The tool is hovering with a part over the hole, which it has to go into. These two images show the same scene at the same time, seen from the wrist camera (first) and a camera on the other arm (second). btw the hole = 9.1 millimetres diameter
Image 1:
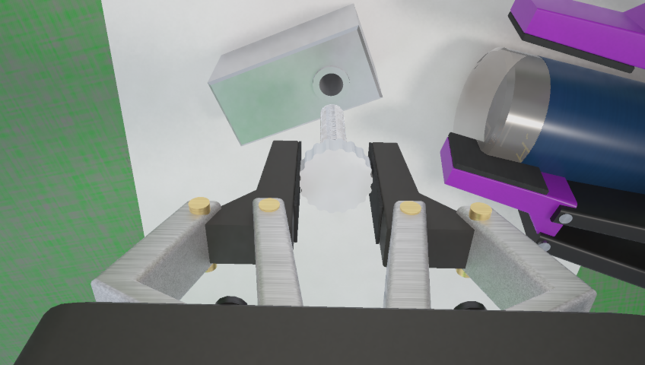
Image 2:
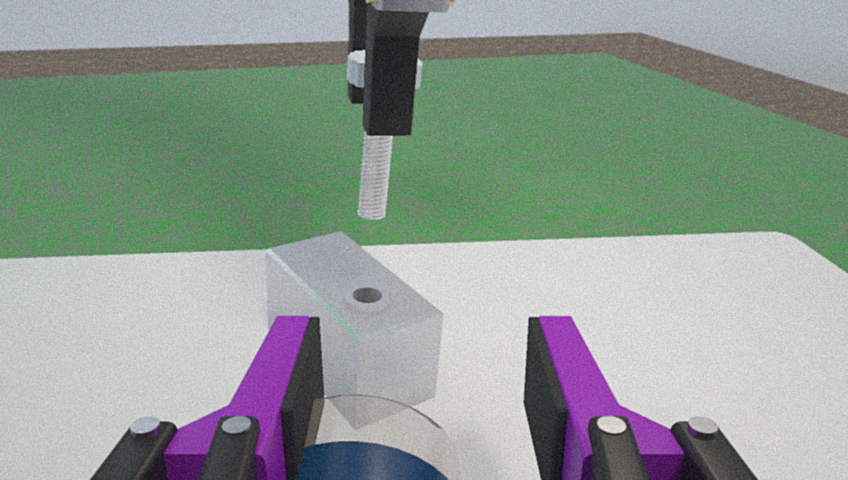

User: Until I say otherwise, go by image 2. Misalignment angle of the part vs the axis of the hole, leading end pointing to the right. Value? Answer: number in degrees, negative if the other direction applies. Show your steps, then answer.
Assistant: Leading end at [371, 214]
20 mm back along its center line: [377, 148]
If it were straight, that would be at [374, 148]
The difference has a component of 3.2 px to the right
At about 3.68 px/mm, that's 3.2 / 3.68 = 0.9 mm
Its back end leans asin(0.9 / 20) = 3° that way, so its leading end points to the left
So: -3
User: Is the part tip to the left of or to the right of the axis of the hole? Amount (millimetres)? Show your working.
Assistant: Leading end at [371, 214], hole at [367, 295]
Gap along the axis ≈ 26.9 mm
Pushed straight in, it lands at [368, 294]
Its miss has a component of 0.8 px to the right
Scale that way ≈ 3.31 px/mm
Offset = 0.8 / 3.31 = 0.2 mm
So: right, 0.2 mm
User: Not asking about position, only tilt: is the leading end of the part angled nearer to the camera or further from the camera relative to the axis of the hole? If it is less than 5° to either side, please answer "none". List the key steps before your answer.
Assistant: If it were straight, the part would be seen about 65° from end-on
It's seen about 65° from end-on
Its back end leans 65 - 65 = 0°
So: none
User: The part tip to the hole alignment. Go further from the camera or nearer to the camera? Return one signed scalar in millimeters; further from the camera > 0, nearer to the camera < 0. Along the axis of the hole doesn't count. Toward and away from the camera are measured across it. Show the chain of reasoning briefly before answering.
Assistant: Image 2: leading end at [371, 214], hole at [367, 295]
Image 1: leading end at [331, 114], hole at [331, 84]
Let g be the gap along the axis, d the offset away from image 2's camera, and s the offset to the right in image 2
s ≈ 0.2 mm
In image 2 it looks 23.0 mm out along the axis: 0.85 g + 0.53 d = 23.0
In image 1 it looks -0.2 mm across the axis (right is positive): -0.96 d + 0.26 s = -0.2
Solving: g = 26.9 mm, d = 0.3 mm
So: -0.3
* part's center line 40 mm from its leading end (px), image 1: [335, 174]
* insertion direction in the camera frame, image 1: [0.02, -0.55, 0.84]
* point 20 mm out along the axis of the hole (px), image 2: [369, 236]
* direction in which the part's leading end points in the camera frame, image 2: [-0.12, 0.89, 0.45]
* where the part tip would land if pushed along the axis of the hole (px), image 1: [330, 84]
